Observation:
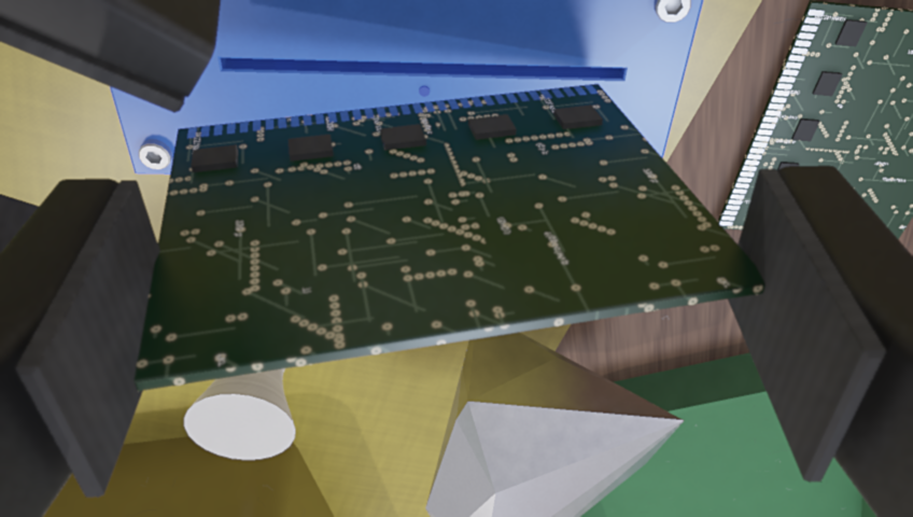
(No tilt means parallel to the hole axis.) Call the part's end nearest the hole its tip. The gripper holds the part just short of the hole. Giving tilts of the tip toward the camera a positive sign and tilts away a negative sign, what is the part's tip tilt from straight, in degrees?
-6°
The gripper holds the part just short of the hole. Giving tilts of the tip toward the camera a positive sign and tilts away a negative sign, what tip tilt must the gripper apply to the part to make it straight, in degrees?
+6°
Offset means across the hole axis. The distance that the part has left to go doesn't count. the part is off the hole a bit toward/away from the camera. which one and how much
away, 2.0 mm
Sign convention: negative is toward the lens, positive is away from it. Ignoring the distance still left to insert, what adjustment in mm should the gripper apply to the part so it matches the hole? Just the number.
-2.0
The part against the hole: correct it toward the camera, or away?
toward the camera
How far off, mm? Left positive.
4.4 mm
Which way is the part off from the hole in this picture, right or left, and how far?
Left, 4.4 mm
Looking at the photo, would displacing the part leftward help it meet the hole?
No
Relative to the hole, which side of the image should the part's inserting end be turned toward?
Right
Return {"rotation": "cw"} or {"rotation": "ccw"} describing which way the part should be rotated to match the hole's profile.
{"rotation": "cw"}
